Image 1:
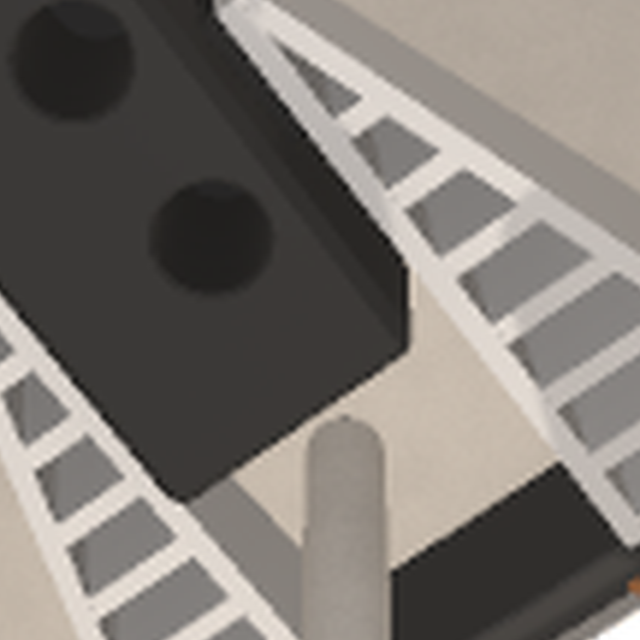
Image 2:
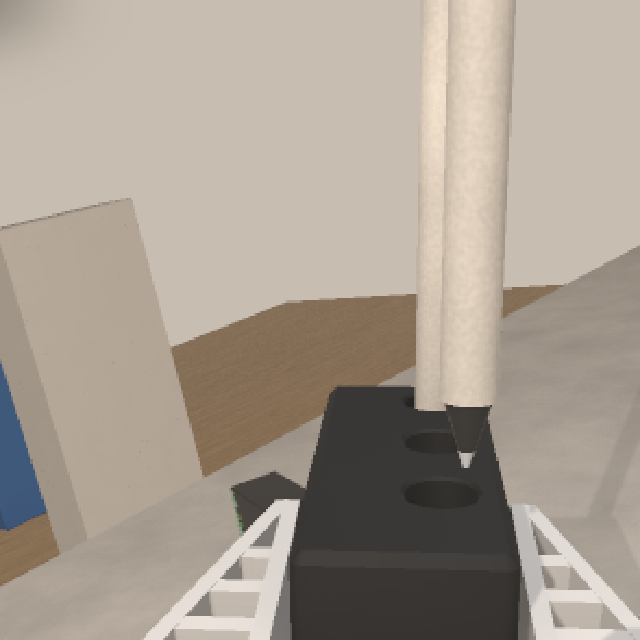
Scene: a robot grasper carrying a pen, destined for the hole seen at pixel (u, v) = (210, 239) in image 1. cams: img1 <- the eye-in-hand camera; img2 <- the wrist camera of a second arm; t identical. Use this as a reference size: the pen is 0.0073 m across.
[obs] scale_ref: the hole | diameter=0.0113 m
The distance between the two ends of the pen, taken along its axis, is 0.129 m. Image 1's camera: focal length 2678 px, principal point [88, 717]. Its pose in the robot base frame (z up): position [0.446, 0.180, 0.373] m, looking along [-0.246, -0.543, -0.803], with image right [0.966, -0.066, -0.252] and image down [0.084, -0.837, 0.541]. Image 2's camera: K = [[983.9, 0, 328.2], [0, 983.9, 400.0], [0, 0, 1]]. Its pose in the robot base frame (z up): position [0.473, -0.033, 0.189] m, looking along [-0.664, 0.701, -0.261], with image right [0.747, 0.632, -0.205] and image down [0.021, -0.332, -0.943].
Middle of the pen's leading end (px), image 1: [344, 417]
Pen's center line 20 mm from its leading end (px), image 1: [345, 500]
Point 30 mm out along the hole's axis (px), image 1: [196, 345]
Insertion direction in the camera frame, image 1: [0.08, -0.47, 0.88]
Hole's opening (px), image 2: [441, 491]
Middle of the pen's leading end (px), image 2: [466, 466]
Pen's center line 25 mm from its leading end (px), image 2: [472, 271]
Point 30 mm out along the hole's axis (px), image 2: [446, 293]
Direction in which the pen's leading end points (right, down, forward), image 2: [0.01, 0.95, 0.31]
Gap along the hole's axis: 11.7 mm
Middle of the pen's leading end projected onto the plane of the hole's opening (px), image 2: [463, 550]
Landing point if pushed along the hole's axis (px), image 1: [344, 374]
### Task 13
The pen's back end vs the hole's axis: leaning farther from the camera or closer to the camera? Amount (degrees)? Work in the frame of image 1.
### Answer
0 degrees
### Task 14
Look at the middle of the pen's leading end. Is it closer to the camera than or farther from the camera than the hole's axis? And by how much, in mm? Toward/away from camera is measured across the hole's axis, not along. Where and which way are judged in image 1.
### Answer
13.2 mm farther
